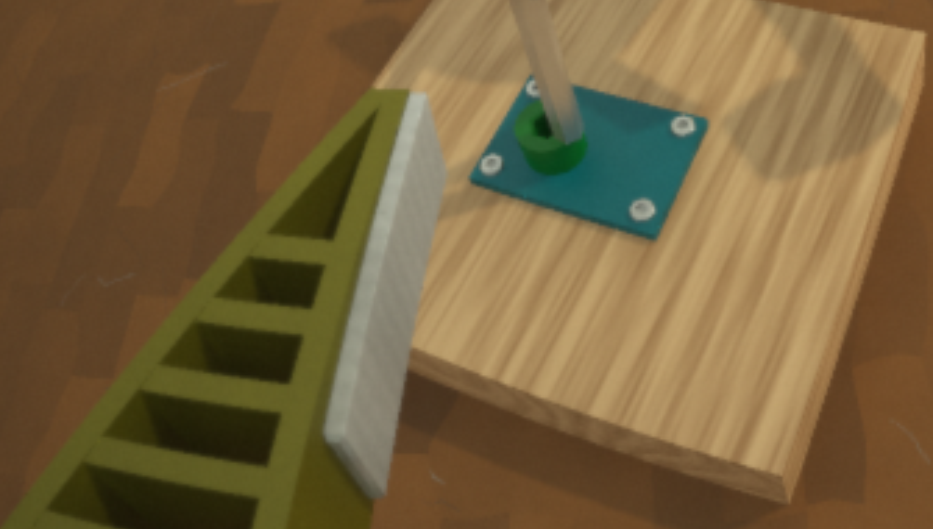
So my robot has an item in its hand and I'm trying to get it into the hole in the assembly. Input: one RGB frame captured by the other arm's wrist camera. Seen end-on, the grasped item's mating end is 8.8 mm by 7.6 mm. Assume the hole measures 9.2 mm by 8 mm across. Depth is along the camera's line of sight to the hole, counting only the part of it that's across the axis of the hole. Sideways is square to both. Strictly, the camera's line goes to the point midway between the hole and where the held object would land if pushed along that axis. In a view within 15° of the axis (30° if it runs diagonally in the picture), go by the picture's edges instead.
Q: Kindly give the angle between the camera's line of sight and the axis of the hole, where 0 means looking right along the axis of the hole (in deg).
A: 40°

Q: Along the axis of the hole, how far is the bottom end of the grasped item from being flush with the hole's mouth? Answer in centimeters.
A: 0.03 cm

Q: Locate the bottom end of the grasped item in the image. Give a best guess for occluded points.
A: (569, 132)

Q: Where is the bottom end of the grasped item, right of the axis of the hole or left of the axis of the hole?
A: right

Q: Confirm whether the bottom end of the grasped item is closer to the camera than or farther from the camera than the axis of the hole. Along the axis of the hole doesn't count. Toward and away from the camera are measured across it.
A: closer

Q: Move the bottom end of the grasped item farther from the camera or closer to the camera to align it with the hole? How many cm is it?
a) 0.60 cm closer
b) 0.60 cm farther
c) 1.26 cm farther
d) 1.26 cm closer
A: b

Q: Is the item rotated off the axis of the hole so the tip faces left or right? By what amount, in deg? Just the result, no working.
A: left, 1°

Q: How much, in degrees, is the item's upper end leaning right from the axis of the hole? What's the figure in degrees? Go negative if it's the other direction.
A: 1

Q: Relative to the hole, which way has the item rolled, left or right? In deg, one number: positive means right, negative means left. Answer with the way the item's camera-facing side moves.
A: -13

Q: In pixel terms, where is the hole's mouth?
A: (546, 124)

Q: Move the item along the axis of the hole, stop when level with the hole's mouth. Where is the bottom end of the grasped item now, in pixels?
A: (569, 133)

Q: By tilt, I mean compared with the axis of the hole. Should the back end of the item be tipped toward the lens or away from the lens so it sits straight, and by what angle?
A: Toward the lens, 2°

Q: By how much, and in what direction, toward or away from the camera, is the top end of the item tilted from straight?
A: 2° away from the camera

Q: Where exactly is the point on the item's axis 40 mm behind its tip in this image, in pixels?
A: (536, 30)

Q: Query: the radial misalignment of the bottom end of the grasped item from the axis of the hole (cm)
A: 0.80 cm
